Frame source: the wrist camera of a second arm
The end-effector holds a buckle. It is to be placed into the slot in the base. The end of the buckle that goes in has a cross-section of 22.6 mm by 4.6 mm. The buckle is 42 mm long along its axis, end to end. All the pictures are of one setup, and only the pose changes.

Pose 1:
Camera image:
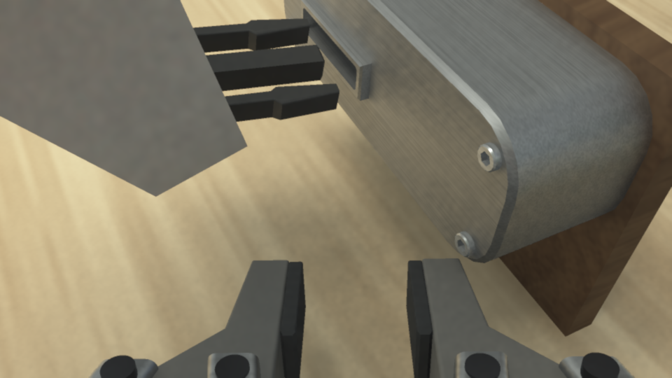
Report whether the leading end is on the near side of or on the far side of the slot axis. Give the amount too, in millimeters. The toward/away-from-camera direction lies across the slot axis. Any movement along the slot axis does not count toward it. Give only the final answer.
4.2 mm to the near side

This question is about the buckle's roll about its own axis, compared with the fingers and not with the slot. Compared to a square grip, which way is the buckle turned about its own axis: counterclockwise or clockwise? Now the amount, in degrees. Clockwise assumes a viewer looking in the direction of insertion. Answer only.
1° counterclockwise

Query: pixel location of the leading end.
[320, 62]

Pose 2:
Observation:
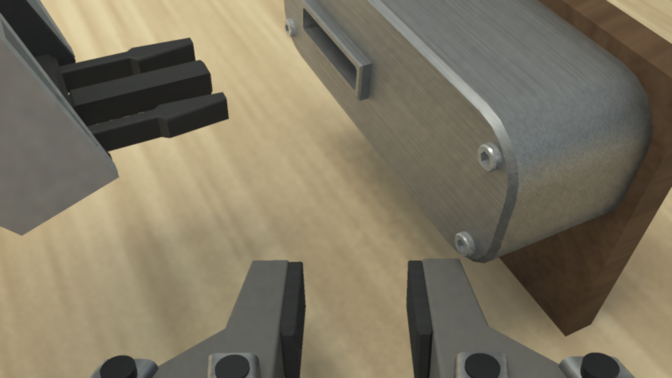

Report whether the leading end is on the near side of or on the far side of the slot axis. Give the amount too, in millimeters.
0.0 mm

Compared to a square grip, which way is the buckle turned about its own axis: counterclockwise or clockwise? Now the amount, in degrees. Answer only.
0°

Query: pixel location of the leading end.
[208, 76]

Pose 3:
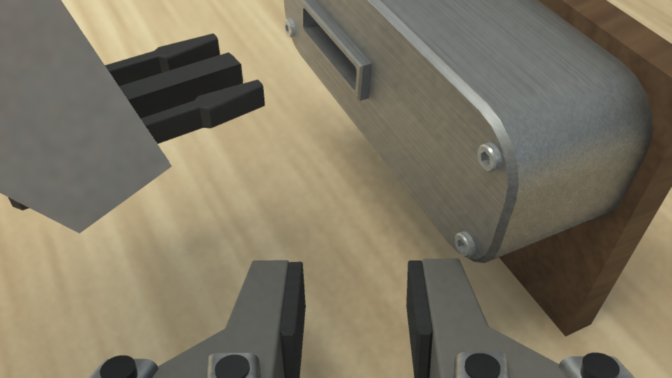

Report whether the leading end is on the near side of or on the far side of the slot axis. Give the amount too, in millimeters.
0.1 mm to the near side

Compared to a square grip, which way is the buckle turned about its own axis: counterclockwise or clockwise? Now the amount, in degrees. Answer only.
0°

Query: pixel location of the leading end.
[237, 68]

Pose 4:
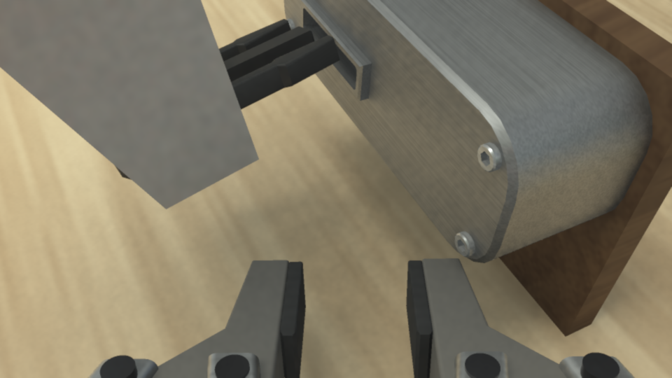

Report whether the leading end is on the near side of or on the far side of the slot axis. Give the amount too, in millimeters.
0.8 mm to the far side

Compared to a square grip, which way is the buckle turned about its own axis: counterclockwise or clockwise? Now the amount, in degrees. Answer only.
15° counterclockwise

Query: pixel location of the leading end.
[310, 38]

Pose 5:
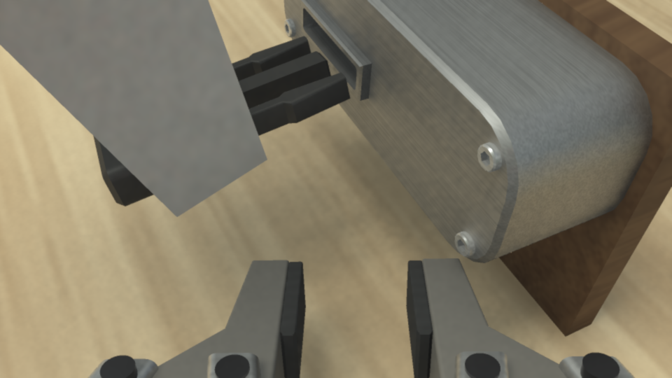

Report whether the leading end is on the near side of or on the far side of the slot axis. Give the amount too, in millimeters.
4.2 mm to the near side

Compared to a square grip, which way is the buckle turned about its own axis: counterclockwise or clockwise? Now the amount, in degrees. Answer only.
0°

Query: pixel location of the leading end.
[325, 65]

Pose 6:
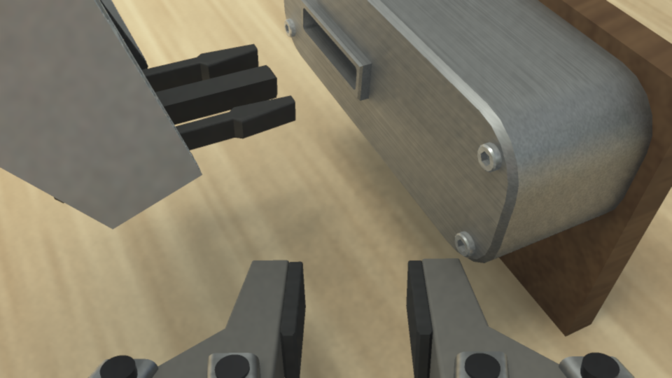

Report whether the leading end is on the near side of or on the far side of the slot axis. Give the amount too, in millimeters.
2.7 mm to the far side

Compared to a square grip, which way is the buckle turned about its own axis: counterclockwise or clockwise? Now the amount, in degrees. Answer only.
0°

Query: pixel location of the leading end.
[273, 80]

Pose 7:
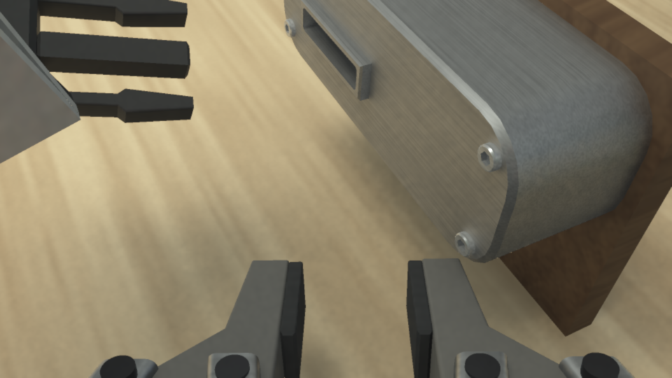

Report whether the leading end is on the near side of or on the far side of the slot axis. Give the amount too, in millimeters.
3.5 mm to the near side

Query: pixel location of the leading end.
[188, 60]
